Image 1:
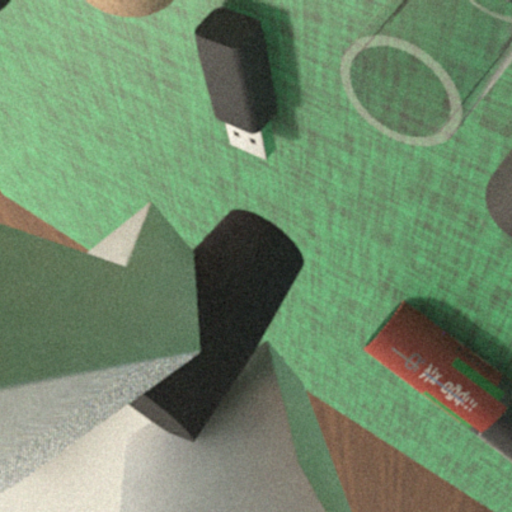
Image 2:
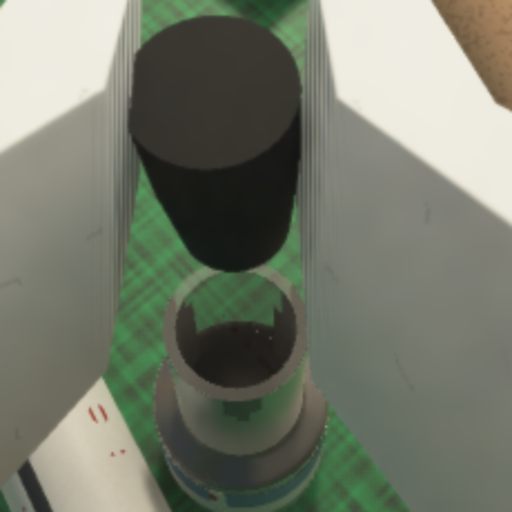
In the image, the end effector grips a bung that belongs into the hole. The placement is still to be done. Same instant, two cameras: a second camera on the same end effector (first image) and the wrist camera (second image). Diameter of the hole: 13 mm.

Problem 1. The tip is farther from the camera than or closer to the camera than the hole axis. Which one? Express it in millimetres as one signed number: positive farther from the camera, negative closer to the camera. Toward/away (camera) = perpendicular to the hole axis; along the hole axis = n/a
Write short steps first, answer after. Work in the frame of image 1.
Image 1: tip at [264, 240], hole at [398, 93]
Image 2: tip at [234, 219], hole at [236, 327]
Let g be the gap along the axis, d the offset away from image 1's camera, and s the offset to the right in image 1
s ≈ -1.0 mm
In image 1 it looks 19.9 mm out along the axis: 0.8 g + 0.6 d = 19.9
In image 2 it looks 9.4 mm out along the axis: 0.33 g + 0.91 d - 0.26 s = 9.4
Solving: g = 23.8 mm, d = 1.4 mm
So: 1.4
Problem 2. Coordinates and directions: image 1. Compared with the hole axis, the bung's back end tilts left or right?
Right
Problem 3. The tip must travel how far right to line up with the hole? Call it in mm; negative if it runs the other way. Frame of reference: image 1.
1.0
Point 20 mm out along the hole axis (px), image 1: [296, 217]
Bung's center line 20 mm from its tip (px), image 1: [156, 385]
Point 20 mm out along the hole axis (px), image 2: [231, 254]
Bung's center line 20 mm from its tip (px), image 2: [213, 106]
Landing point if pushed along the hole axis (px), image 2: [239, 311]
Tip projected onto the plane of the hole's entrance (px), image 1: [386, 94]
